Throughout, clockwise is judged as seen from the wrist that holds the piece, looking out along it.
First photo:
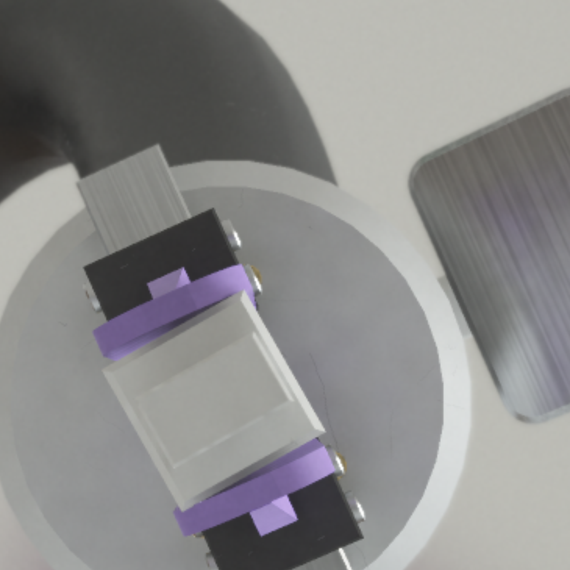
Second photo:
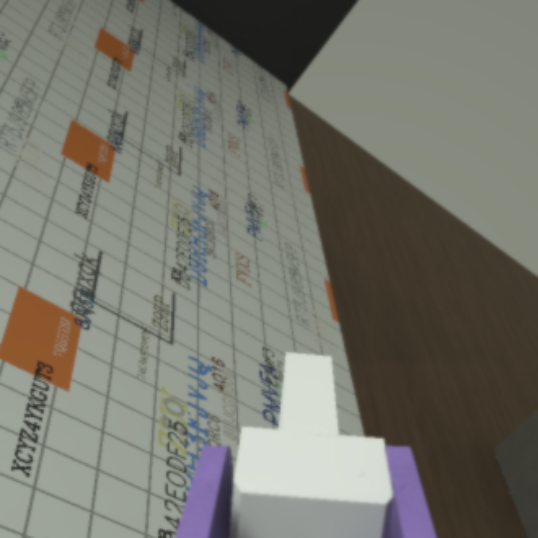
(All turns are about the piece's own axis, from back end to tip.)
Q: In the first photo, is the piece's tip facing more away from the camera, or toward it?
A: toward
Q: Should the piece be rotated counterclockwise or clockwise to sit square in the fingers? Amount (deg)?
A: 5° counterclockwise
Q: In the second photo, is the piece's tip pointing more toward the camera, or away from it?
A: away
